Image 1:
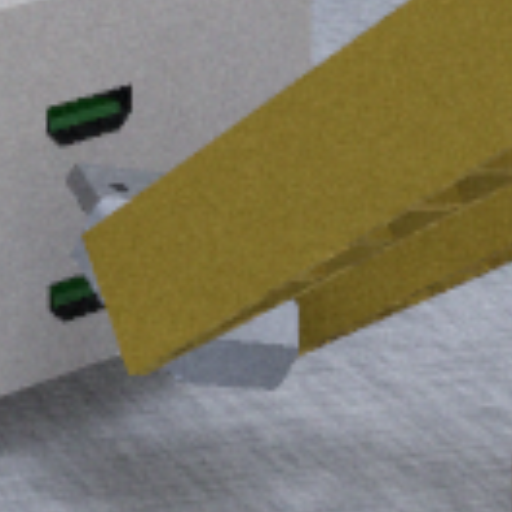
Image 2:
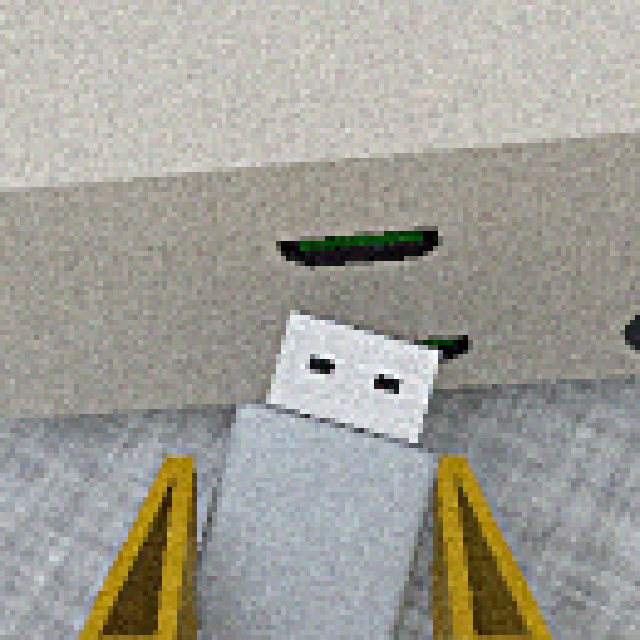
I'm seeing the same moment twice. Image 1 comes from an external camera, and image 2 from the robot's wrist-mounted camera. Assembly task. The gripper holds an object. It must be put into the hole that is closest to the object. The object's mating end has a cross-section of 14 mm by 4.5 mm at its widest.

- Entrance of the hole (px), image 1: [89, 117]
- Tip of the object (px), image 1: [116, 182]
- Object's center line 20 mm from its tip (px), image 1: [193, 294]
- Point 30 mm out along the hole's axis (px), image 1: [296, 160]
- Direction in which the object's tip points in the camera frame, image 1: [-0.39, -0.61, 0.69]
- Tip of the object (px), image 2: [367, 328]
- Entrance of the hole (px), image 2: [360, 249]
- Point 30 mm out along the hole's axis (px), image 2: [358, 569]
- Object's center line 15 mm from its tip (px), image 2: [325, 489]
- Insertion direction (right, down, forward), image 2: [0.02, -0.82, 0.57]
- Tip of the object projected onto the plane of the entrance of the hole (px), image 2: [367, 285]
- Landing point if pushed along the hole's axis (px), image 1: [87, 176]
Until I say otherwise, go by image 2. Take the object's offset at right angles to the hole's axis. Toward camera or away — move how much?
6.7 mm toward the camera.
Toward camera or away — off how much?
6.7 mm away from the camera.
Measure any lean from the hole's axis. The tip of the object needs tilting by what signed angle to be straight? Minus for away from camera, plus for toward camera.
-29°
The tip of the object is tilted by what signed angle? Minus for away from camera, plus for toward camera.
+29°
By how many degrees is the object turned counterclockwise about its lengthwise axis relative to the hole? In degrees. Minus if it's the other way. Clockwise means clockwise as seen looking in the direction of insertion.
-11
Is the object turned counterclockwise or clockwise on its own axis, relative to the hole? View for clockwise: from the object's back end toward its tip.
Clockwise
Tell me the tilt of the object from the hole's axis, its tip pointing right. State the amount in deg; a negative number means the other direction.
+14
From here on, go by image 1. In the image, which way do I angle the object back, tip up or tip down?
Tip down
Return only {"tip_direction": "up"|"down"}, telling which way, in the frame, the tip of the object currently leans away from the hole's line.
{"tip_direction": "up"}
